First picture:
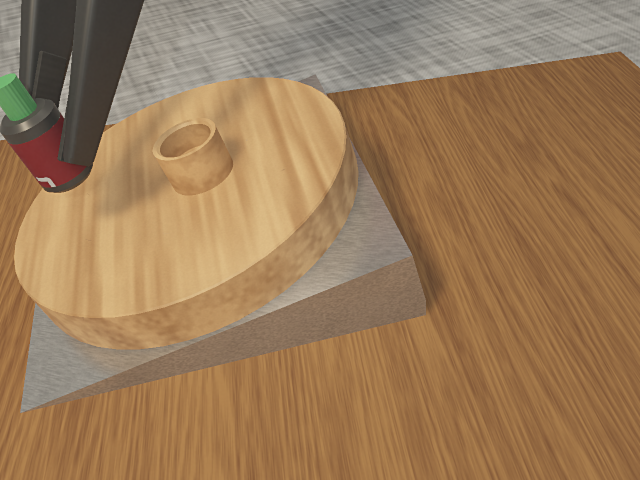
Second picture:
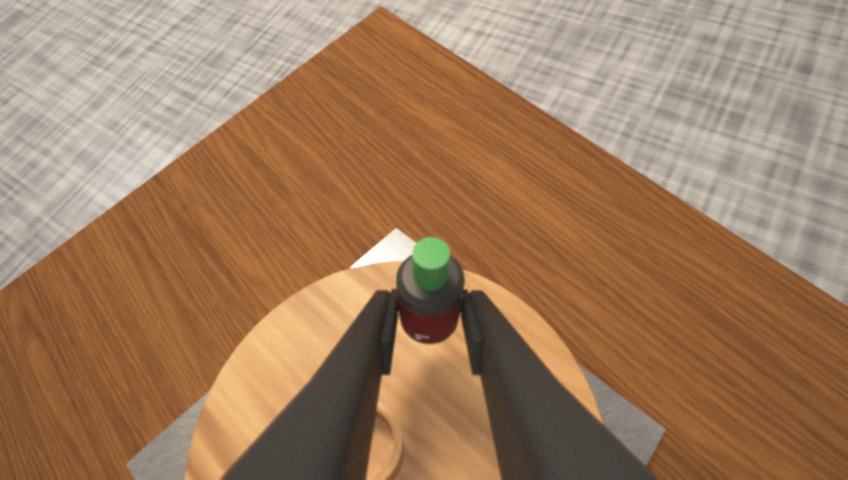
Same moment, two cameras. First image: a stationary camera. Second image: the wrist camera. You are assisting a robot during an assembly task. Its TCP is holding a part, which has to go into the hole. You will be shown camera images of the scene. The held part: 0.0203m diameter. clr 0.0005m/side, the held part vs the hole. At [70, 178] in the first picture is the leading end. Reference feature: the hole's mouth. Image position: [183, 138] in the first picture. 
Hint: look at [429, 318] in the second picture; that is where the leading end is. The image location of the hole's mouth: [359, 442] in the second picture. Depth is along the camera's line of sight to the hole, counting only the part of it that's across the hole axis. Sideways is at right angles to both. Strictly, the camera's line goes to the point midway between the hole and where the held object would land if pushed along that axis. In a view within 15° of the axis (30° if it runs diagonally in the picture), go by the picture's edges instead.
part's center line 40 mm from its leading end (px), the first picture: [5, 86]
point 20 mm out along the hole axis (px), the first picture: [160, 95]
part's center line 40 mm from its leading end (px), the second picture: [430, 256]
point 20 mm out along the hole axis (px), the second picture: [350, 428]
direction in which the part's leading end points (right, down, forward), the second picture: [-0.01, 0.57, 0.82]
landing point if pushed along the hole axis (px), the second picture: [428, 327]
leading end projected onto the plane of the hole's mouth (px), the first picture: [81, 192]
